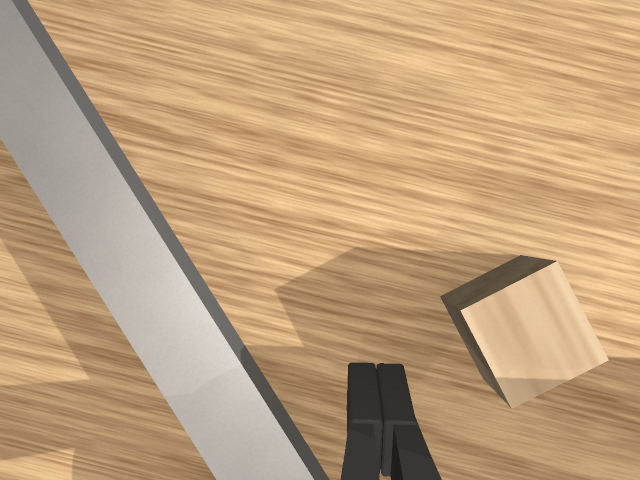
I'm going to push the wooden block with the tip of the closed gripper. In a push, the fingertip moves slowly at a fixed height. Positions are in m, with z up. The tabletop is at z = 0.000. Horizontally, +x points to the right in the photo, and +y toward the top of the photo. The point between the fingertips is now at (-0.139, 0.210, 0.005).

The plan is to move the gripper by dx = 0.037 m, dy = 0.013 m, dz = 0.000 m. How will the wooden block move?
It slides, and turns counterclockwise by about 20° (seen from above).

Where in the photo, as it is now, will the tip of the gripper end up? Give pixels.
(502, 345)

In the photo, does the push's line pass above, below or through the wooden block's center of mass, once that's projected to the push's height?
Below it

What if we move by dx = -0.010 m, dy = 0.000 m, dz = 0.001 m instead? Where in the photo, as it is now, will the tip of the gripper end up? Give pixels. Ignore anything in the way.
(342, 387)
